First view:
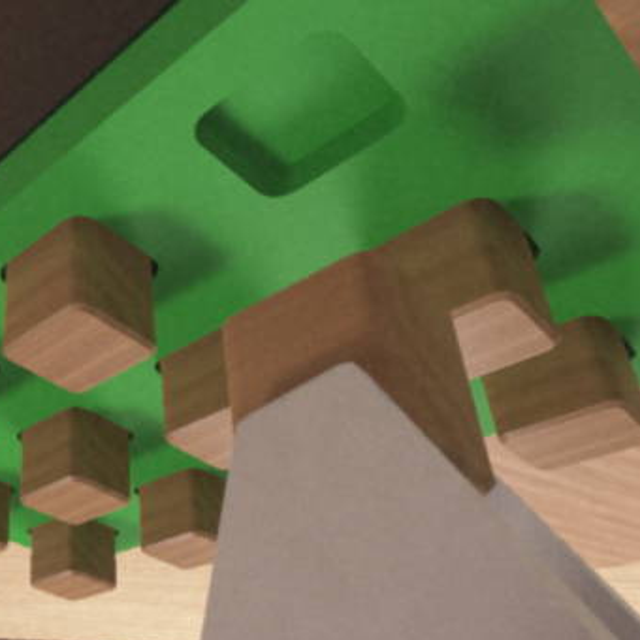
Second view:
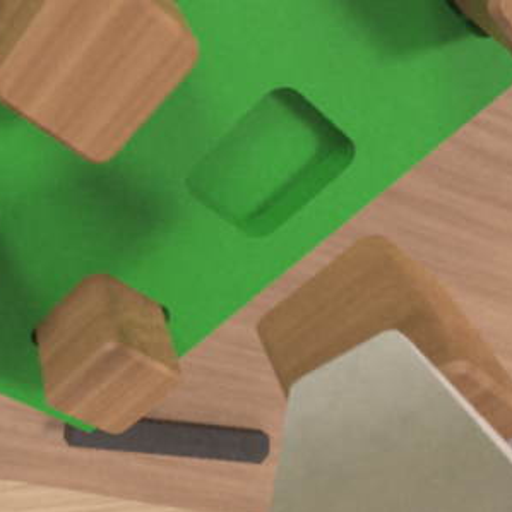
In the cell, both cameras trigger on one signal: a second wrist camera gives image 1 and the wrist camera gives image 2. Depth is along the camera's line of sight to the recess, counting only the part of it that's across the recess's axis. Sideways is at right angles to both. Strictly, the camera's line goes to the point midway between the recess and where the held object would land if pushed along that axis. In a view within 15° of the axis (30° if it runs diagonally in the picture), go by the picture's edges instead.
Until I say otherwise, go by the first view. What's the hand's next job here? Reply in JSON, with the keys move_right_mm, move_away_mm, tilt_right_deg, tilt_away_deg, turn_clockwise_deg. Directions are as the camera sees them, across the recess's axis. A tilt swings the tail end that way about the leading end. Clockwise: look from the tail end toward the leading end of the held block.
{"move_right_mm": 0.2, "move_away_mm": 0.3, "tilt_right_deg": 0, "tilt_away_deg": 0, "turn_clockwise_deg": 0}

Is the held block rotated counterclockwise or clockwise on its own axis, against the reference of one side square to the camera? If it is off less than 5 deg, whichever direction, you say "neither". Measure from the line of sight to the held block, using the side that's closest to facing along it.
counterclockwise
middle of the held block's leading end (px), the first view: [332, 318]
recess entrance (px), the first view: [297, 123]
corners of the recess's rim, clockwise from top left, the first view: [182, 130], [329, 18], [419, 115], [273, 205]
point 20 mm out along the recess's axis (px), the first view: [320, 240]
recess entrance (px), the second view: [269, 168]
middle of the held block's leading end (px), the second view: [348, 307]
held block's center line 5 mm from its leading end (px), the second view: [363, 334]
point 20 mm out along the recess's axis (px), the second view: [314, 249]
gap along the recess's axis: 31.6 mm
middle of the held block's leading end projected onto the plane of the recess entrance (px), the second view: [271, 169]
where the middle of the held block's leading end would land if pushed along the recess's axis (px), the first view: [295, 121]
